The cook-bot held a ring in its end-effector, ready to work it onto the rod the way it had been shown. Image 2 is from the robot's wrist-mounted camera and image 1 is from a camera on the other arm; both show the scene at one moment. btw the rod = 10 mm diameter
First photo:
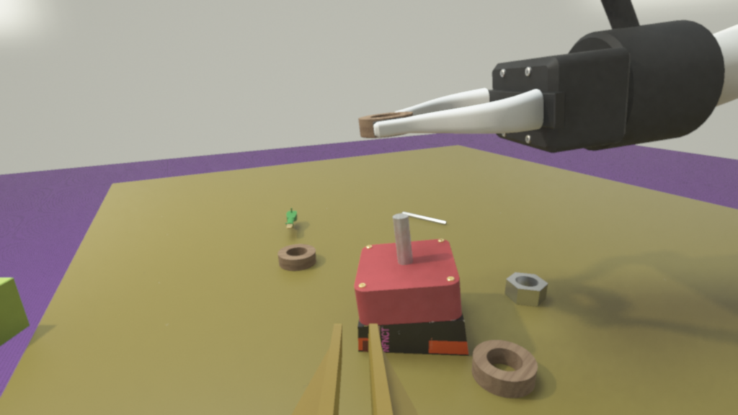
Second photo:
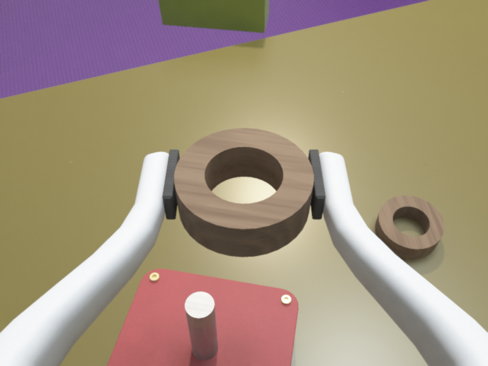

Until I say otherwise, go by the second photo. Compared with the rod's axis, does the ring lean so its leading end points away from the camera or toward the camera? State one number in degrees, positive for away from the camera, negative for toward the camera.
1
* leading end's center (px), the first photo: x=387, y=133
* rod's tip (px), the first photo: x=400, y=216
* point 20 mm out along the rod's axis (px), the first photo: x=397, y=186
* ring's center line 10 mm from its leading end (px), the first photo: x=385, y=117
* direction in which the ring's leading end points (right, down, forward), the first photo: [0.12, 0.94, 0.31]
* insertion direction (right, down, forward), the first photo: [0.13, 0.94, 0.31]
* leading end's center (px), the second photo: x=243, y=203
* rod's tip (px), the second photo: x=199, y=304
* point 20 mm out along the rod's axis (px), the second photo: x=195, y=271
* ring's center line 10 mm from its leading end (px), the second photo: x=243, y=177
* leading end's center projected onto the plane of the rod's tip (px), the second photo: x=243, y=303
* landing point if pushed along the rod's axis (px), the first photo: x=395, y=209
